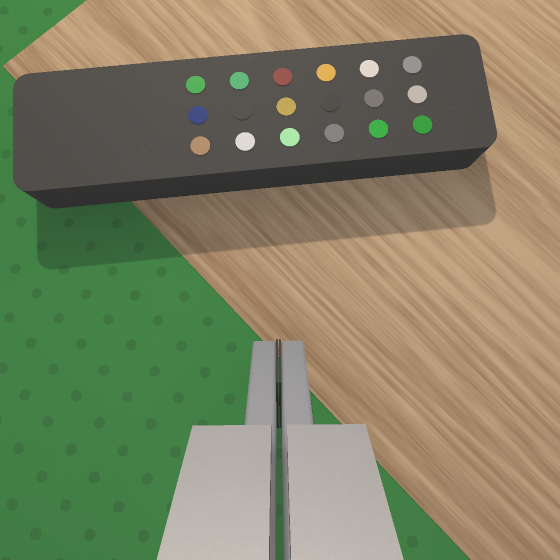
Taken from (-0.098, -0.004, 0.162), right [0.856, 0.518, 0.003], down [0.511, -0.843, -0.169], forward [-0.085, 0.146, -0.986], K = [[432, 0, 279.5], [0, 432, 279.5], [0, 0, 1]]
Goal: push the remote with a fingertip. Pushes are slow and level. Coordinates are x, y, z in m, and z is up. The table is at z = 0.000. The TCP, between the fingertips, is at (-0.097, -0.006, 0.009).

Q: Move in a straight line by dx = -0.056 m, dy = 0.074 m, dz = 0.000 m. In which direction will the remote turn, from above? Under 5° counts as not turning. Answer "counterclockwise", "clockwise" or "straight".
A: straight

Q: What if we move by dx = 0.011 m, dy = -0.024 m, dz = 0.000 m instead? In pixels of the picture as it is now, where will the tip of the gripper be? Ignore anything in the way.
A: (268, 439)
